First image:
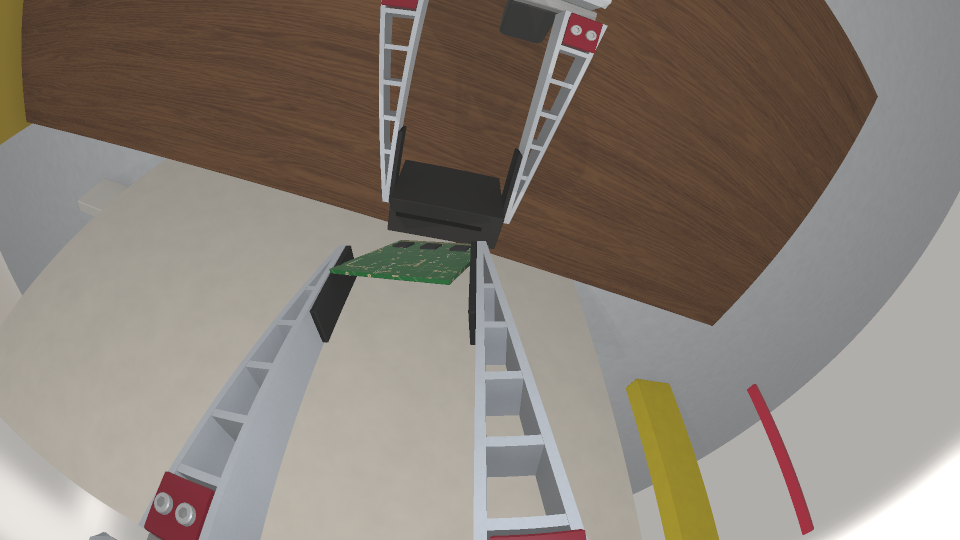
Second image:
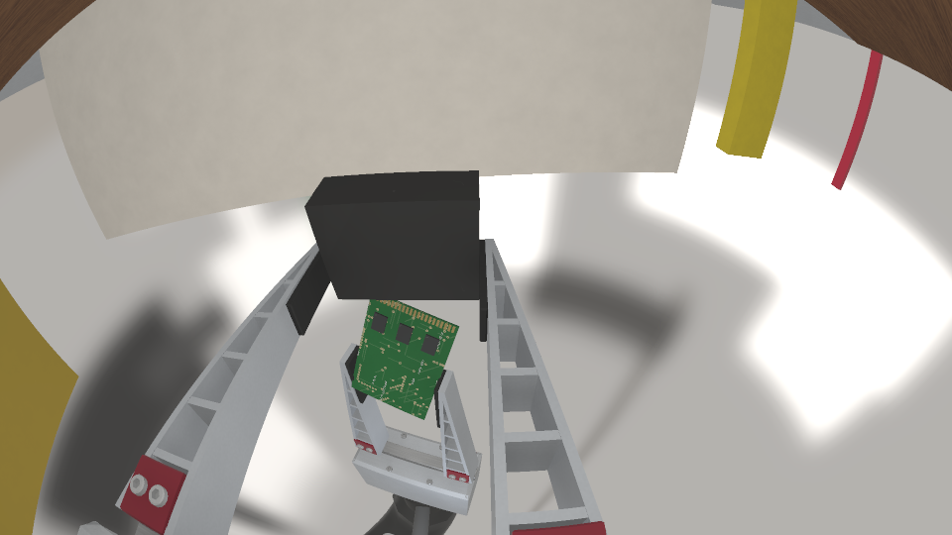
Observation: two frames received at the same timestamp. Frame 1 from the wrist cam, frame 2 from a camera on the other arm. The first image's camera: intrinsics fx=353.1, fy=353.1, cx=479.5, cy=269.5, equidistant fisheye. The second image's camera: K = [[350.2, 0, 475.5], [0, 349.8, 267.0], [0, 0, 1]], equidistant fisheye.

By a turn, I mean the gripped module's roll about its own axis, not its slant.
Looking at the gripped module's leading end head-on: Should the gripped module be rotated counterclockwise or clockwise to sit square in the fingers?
Clockwise
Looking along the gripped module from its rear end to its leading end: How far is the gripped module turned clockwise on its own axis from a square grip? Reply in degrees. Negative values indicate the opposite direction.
+3
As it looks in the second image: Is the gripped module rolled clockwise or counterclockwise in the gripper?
Counterclockwise
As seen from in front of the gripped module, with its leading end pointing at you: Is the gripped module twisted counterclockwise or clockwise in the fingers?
Counterclockwise
